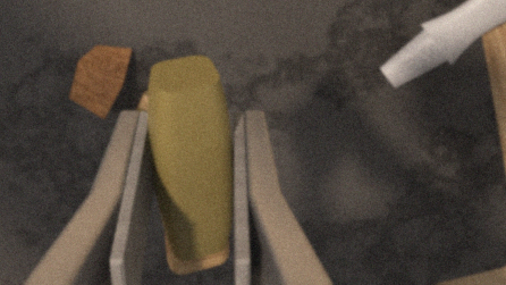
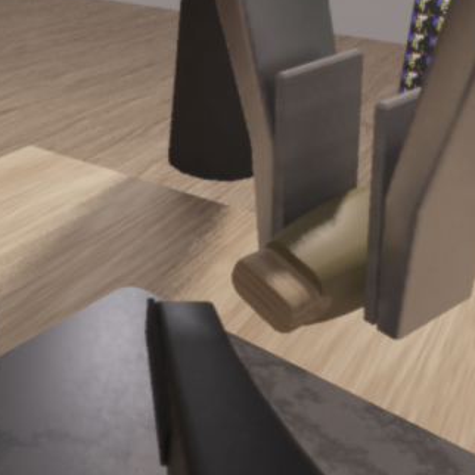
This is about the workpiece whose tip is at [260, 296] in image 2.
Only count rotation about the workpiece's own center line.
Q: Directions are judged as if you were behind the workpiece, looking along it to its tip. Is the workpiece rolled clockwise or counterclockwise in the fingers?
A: Counterclockwise
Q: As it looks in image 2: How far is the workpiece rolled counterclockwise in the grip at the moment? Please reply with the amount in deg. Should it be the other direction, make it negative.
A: -17
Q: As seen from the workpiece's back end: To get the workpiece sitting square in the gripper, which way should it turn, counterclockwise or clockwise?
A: Clockwise
